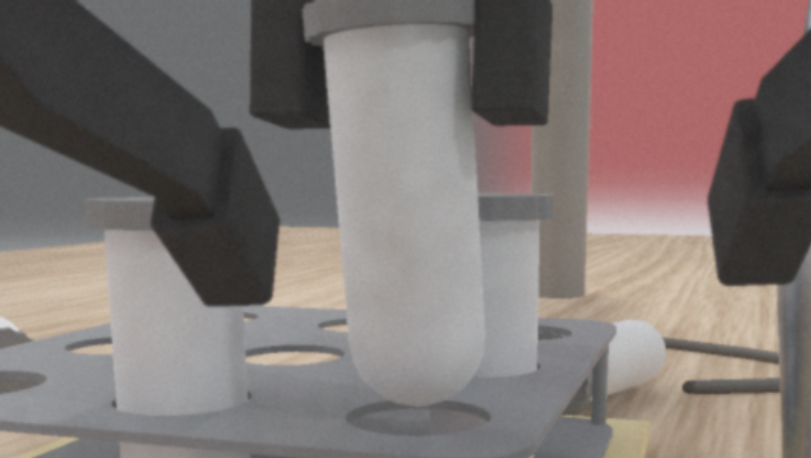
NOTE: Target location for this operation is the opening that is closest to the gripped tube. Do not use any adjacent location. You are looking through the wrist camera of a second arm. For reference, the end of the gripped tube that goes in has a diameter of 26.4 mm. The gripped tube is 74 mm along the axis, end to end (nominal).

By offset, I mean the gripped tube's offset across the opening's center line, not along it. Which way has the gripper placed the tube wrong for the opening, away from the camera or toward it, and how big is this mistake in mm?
Away from the camera, 2 mm.
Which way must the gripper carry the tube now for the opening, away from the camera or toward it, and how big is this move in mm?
Toward the camera, 2 mm.
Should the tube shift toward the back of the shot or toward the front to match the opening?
Toward the front
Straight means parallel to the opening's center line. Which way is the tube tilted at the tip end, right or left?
Right
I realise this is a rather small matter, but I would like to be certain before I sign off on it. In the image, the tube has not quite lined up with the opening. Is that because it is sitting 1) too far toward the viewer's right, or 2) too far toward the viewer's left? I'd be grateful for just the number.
1
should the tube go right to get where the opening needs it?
no
